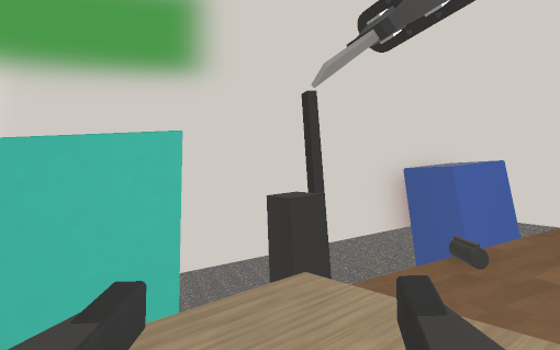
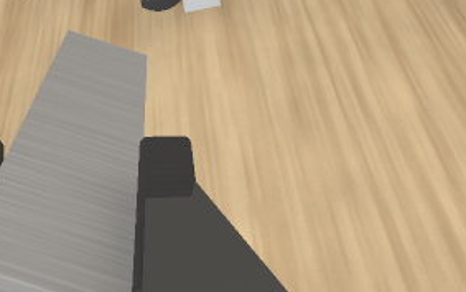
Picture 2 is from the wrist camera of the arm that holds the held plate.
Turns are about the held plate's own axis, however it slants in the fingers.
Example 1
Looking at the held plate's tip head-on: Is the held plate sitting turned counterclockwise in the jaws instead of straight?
yes
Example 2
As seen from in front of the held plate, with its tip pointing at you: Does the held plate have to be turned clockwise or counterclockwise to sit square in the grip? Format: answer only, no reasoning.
clockwise
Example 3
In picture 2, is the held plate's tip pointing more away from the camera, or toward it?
away
